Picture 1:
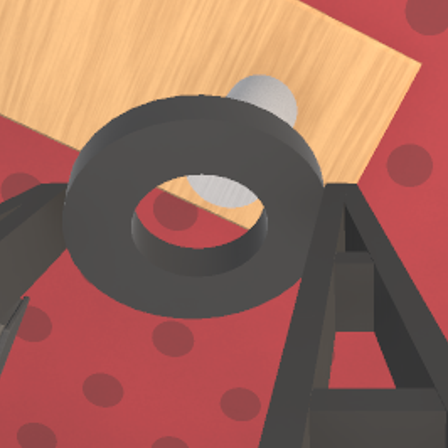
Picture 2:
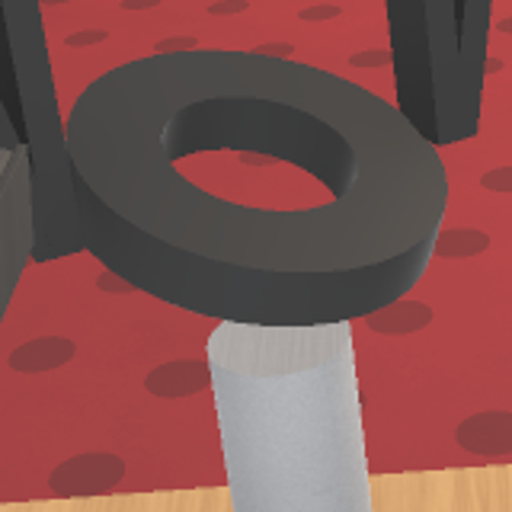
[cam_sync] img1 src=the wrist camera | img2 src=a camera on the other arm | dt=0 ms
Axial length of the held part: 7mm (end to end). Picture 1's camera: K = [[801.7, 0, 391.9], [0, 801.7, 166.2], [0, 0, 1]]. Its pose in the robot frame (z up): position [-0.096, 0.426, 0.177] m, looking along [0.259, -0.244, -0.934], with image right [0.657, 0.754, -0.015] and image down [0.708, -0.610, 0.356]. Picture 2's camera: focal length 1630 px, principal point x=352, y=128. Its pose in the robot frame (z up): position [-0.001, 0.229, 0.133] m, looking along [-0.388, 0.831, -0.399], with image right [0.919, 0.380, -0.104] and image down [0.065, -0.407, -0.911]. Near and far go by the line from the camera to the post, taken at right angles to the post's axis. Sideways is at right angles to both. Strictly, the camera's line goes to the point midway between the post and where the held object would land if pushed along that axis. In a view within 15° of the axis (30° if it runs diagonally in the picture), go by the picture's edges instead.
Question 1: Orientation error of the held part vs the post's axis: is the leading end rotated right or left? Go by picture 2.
left
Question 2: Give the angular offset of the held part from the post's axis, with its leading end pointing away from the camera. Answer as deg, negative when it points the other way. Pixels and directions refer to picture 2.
11
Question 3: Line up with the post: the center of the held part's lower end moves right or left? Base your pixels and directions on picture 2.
right
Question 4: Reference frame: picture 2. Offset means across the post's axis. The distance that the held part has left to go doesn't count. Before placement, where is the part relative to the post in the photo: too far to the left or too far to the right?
It's too far to the left.
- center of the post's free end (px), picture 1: x=228, y=167
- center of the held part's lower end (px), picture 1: x=200, y=200
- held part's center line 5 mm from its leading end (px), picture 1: x=200, y=219
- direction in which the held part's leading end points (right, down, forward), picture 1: [-0.20, -0.59, 0.79]
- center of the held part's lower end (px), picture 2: x=248, y=204
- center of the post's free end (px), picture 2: x=278, y=337
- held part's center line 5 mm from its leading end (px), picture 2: x=257, y=167
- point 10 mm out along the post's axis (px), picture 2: x=267, y=258
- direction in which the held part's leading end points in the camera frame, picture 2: [-0.21, 0.83, 0.52]
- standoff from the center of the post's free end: 16.6 mm
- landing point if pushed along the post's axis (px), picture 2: x=268, y=338
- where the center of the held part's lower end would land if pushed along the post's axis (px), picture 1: x=222, y=164
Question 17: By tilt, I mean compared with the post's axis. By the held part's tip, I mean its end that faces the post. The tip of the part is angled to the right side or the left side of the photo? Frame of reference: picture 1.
It is angled to the left side.
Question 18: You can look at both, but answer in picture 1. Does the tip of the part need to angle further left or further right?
Further right
